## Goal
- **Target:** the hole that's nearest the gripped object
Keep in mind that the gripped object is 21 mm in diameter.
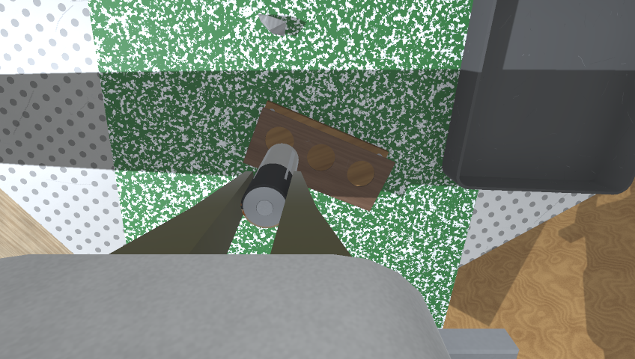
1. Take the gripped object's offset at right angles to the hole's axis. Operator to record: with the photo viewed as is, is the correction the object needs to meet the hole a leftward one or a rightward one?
Leftward

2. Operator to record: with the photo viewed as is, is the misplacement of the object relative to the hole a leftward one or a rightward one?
Rightward

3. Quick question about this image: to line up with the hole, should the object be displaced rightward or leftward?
It should be displaced leftward.

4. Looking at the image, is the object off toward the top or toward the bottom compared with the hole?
It's off toward the bottom of the image.
